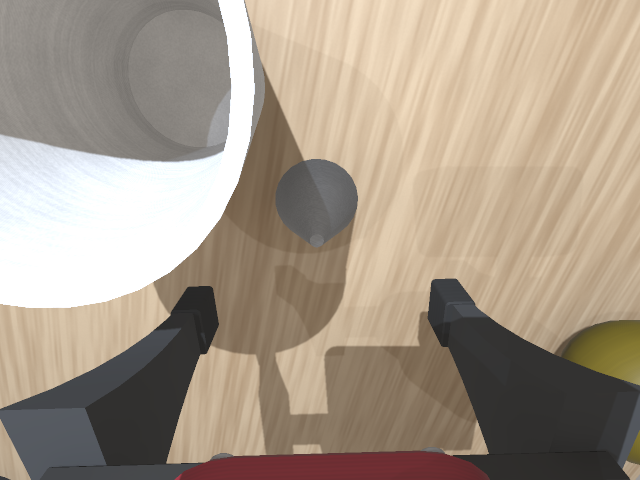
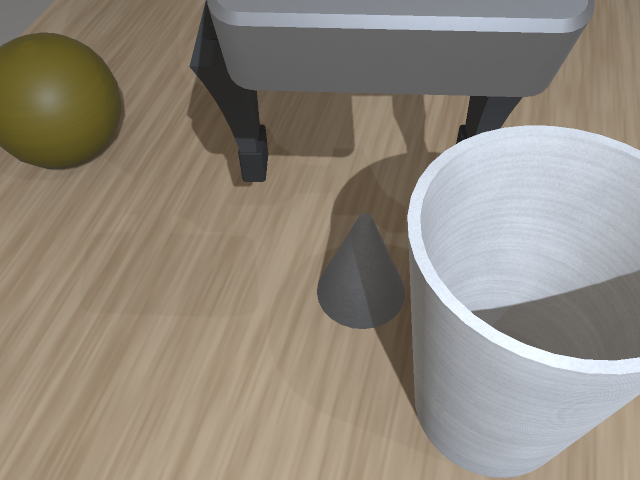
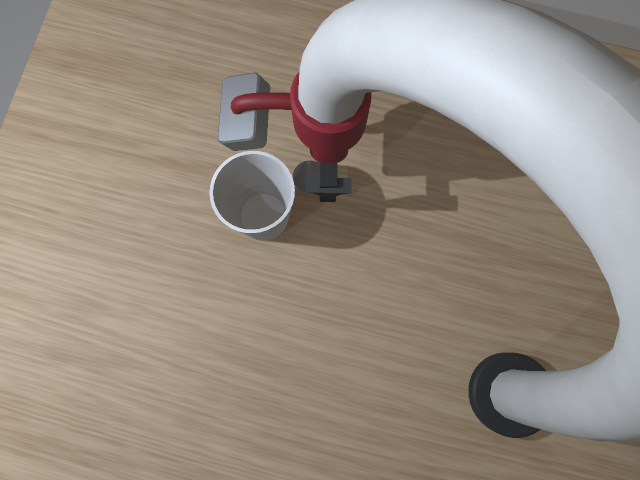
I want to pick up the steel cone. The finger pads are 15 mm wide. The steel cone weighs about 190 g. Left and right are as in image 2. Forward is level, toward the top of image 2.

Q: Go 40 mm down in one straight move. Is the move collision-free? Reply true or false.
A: true
